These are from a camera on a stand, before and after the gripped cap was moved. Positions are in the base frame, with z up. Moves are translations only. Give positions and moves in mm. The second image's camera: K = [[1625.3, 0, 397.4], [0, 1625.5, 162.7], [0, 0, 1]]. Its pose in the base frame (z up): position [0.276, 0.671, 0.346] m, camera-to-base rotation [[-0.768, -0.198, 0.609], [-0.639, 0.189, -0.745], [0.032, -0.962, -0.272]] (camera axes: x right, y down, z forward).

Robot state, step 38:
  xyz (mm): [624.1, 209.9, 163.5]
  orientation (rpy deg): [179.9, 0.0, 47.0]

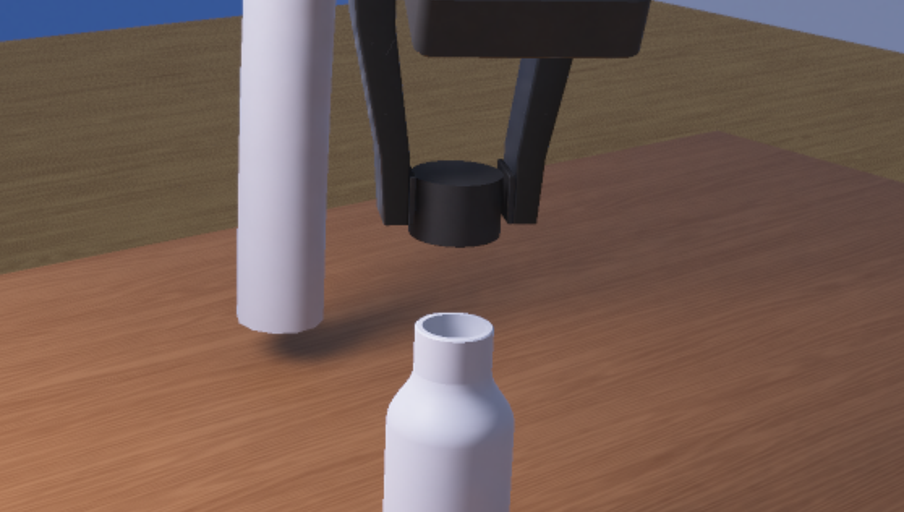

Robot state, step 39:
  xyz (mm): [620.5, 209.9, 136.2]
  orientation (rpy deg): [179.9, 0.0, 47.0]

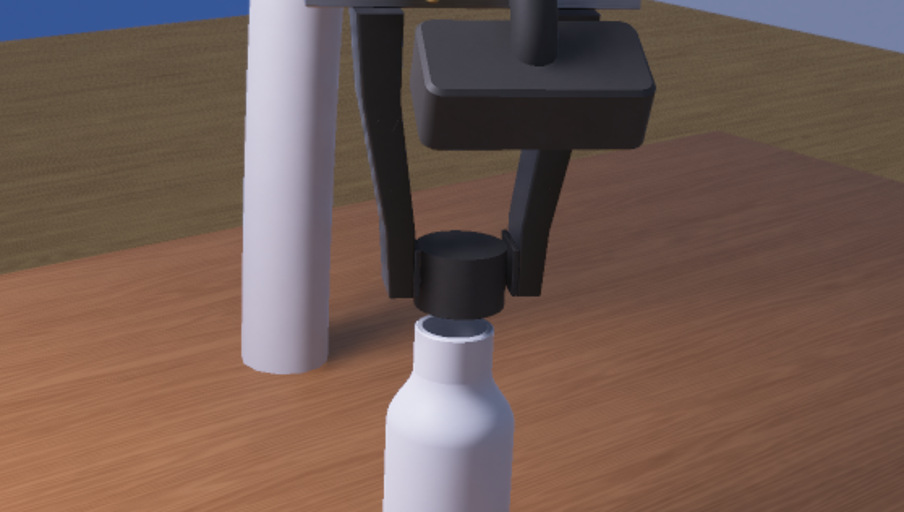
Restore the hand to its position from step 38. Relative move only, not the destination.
[3.6, 0.0, 27.3]
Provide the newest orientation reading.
[179.9, 0.0, 47.0]
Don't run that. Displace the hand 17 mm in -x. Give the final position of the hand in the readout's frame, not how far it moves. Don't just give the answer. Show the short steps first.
Now at [620.5, 209.9, 136.2]
Move by [-17.0, 0.0, 0.0]
x: 620.5 - 17.0 = 603.5
y: 209.9 + 0.0 = 209.9
z: 136.2 + 0.0 = 136.2
Answer: [603.5, 209.9, 136.2]
